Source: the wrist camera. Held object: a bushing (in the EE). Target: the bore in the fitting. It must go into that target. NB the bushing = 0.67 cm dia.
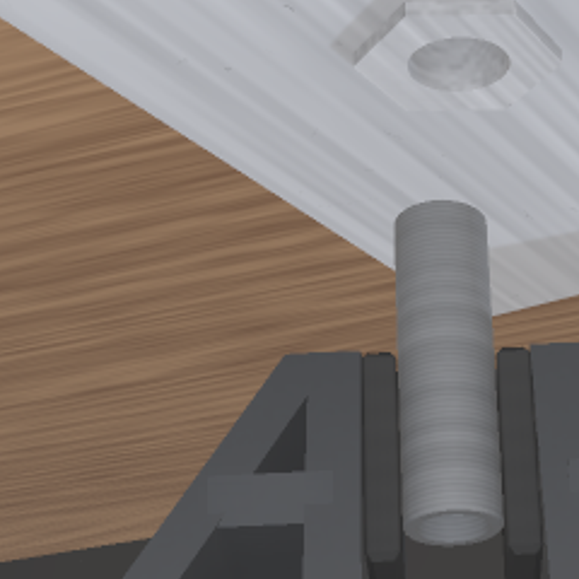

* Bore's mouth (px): (458, 65)
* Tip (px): (440, 225)
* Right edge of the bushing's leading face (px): (486, 223)
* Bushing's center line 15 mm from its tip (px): (448, 411)
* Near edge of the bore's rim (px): (457, 37)
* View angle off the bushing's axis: 57°
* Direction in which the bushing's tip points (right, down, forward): [-0.08, -0.90, 0.44]
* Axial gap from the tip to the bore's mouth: 11 mm
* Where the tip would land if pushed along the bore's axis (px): (432, 87)
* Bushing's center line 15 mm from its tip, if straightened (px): (452, 422)
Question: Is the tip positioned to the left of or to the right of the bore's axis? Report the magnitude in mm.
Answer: 2 mm left
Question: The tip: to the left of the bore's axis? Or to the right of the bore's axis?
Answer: Left
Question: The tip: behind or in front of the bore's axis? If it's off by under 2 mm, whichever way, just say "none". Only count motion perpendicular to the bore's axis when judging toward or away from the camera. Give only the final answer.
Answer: Behind
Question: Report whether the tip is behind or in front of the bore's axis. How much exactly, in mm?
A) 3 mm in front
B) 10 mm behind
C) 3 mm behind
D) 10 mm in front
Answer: C
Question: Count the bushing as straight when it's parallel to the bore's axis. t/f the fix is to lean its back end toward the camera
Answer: false
